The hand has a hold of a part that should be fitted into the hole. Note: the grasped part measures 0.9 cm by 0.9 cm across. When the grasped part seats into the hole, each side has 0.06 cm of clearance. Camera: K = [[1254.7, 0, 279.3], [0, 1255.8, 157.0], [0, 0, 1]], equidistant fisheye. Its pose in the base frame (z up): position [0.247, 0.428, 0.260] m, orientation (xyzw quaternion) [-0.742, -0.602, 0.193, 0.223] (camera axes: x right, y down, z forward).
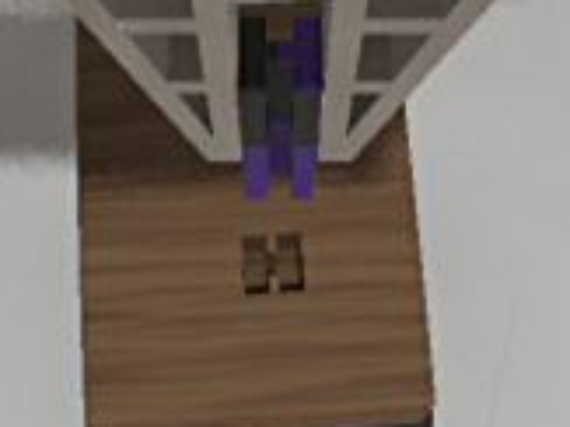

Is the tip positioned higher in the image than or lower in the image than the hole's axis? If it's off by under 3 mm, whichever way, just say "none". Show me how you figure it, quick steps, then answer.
Tip at x=278, y=168, hole at x=272, y=262
Gap along the axis ≈ 50.1 mm
Pushed straight in, it lands at x=279, y=261
Its miss has a component of 1.4 px up in the image
Scale that way ≈ 5.63 px/mm
Offset = 1.4 / 5.63 = 0.2 mm
Final answer: none

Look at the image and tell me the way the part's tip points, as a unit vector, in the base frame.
[-0.25, 0.03, -0.97]

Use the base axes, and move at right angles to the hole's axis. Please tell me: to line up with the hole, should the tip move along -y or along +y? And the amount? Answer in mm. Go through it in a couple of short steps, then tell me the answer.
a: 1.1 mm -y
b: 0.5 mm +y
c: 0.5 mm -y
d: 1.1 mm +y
Move right ≈ -1.1 mm, along [0.20, 0.98, -0.02]
Move down in the image ≈ 0.2 mm, along [0.94, -0.20, -0.26]
y: -1.1 × 0.98 + 0.2 × -0.2 = -1.1 mm
Final answer: a

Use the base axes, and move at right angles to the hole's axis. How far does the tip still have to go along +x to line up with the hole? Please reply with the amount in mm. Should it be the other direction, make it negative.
0.0

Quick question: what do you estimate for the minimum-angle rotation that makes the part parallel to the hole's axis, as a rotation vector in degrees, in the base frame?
[0, 1, 0]

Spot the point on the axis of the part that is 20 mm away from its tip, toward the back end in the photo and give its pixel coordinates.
x=279, y=112

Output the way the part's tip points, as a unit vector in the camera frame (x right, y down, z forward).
[0.00, 0.34, 0.94]

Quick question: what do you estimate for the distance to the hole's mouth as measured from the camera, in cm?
21.6 cm

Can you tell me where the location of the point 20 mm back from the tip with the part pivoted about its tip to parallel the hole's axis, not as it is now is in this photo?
x=278, y=114

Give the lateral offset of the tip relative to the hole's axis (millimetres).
1.1
